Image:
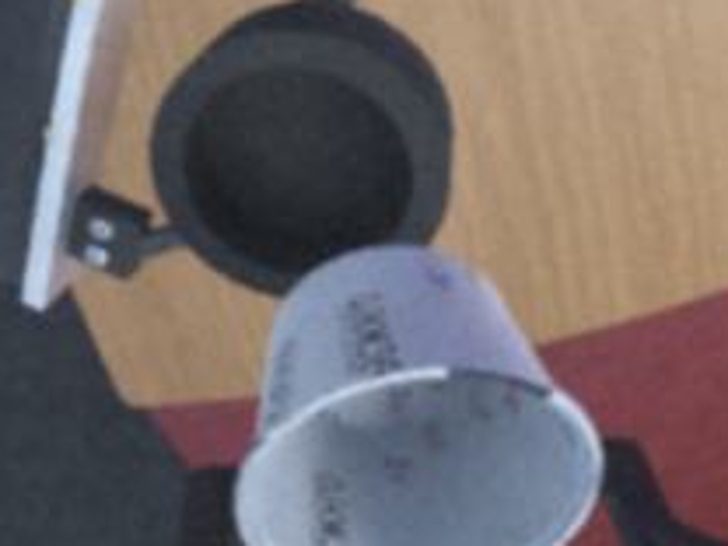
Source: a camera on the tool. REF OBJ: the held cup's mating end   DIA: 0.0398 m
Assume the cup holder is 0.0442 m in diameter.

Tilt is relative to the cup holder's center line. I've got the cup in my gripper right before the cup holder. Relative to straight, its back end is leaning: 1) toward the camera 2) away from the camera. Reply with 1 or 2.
1
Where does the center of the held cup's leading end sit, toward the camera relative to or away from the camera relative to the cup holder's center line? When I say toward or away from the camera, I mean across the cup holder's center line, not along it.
away
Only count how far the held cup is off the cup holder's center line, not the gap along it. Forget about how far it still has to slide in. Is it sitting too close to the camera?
No
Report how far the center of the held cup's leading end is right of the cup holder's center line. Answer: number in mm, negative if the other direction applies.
+24.5
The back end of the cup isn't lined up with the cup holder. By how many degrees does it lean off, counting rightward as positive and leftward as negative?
+11°
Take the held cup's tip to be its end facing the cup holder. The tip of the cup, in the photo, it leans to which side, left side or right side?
left
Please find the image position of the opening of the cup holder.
(295, 176)
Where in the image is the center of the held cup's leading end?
(389, 344)
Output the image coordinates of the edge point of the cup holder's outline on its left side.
(183, 142)
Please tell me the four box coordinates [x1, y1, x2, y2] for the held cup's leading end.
[270, 246, 506, 429]
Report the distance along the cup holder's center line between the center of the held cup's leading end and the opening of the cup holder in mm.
24.9 mm
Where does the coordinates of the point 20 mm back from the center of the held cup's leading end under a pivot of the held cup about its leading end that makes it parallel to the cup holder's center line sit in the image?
(376, 418)
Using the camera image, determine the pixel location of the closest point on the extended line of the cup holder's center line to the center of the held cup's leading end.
(266, 239)
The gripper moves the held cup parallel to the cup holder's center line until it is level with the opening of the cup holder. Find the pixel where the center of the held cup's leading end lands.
(402, 271)
